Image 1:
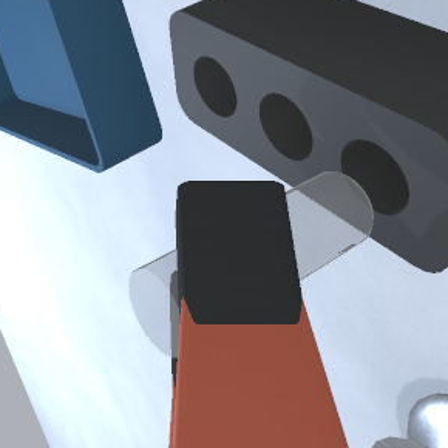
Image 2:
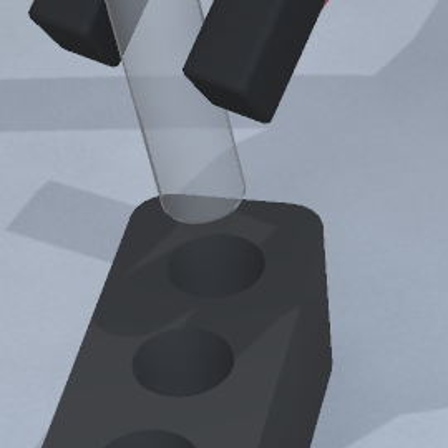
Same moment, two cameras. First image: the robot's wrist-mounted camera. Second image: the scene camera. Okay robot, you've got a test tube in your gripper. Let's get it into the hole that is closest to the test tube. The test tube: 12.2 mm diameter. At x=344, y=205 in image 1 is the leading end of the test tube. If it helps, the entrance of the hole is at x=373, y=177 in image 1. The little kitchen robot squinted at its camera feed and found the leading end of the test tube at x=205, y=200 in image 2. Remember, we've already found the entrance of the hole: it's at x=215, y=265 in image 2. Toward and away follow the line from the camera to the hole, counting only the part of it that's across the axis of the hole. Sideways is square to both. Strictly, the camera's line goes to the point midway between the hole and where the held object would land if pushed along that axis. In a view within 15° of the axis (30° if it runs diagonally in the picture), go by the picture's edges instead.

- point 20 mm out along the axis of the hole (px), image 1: x=288, y=234
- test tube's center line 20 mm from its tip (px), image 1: x=255, y=256
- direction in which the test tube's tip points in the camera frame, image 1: [0.80, -0.27, 0.54]
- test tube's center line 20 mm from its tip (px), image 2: x=173, y=80
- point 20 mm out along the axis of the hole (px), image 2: x=203, y=153
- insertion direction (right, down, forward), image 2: [0.03, 0.71, 0.71]
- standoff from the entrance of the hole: 9.8 mm
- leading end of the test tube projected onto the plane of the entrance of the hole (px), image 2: x=211, y=254
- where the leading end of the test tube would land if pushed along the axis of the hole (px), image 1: x=385, y=178
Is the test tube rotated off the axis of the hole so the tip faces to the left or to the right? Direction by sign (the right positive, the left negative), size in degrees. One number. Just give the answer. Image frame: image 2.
7
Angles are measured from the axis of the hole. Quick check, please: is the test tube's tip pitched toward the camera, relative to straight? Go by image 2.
Yes
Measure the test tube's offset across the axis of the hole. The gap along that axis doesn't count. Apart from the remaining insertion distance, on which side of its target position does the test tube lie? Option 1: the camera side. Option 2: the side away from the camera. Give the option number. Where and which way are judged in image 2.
2
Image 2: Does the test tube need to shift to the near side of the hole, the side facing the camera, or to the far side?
near
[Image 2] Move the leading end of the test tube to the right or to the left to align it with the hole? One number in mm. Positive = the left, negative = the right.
-0.5
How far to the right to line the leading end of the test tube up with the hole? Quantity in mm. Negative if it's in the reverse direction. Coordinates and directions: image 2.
0.5
